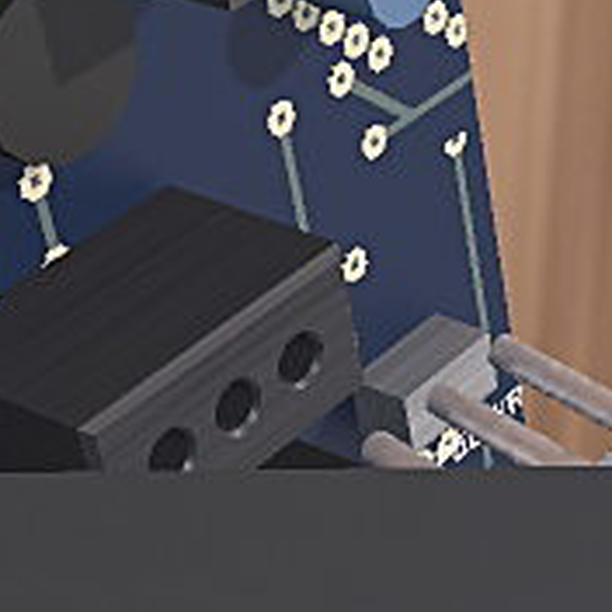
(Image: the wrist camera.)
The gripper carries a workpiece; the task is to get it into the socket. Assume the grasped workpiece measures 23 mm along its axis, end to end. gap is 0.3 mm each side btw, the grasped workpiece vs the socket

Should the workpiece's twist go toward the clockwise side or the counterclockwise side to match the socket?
clockwise
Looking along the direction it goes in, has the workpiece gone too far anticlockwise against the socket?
Yes
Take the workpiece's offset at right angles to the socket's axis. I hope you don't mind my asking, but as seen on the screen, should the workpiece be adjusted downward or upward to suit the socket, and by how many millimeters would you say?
Downward, 3.1 mm
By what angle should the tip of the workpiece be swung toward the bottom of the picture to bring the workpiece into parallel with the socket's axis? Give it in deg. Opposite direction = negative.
+7
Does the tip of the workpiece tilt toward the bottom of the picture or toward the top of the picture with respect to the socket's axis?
up
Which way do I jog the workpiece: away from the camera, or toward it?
toward
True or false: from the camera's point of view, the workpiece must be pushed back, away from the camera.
False
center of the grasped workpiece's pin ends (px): [438, 397]
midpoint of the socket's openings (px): [238, 407]
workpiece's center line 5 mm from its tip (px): [533, 451]
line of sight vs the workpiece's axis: 56 degrees
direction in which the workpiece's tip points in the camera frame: [-0.78, -0.40, 0.48]
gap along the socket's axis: 4.8 mm
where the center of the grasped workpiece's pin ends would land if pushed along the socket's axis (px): [345, 362]
